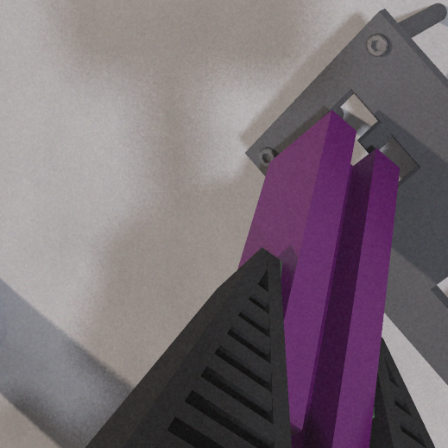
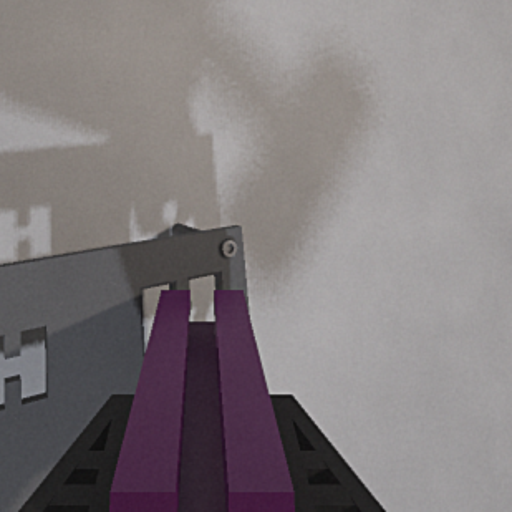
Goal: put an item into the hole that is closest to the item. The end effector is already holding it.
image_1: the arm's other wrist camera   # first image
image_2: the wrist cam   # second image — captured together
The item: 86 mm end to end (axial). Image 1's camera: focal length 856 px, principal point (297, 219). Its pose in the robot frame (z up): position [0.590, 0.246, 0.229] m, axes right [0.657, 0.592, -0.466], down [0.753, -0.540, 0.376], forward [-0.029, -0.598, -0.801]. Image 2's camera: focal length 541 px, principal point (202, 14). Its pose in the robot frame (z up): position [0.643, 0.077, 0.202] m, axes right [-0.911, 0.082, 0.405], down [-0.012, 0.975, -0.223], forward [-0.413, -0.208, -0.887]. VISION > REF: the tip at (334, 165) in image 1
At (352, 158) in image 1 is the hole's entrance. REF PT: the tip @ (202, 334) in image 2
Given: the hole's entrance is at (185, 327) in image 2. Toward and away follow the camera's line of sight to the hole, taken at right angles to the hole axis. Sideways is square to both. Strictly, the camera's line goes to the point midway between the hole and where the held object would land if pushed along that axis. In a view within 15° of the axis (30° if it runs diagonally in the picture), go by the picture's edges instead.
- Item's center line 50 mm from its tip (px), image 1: (303, 312)
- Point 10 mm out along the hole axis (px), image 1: (335, 171)
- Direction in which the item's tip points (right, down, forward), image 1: [0.16, -0.65, 0.75]
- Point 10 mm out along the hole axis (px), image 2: (199, 338)
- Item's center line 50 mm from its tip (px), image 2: (202, 435)
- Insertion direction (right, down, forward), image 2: [-0.40, 0.22, 0.89]
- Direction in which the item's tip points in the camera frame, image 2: [0.00, 0.20, 0.98]
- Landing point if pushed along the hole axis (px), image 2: (190, 325)
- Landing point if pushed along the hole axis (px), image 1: (348, 154)

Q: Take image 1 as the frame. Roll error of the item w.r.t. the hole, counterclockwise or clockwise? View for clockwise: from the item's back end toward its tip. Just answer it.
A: Clockwise

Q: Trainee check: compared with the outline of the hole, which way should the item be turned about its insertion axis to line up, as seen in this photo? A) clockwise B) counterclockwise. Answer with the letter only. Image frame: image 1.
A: B

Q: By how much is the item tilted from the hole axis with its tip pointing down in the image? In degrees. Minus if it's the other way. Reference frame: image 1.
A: -24

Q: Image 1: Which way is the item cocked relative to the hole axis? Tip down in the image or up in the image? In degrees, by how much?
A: Up, 24°

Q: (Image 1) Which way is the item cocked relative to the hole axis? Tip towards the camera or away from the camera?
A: Away

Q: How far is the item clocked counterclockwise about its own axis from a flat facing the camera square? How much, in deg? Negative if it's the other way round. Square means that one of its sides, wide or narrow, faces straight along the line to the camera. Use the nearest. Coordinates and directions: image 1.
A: -34
